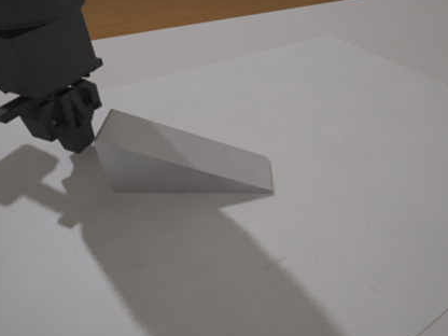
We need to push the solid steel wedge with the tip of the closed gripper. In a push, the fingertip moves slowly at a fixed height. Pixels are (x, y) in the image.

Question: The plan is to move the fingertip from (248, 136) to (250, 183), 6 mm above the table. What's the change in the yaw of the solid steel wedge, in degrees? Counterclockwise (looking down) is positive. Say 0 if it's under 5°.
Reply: -32
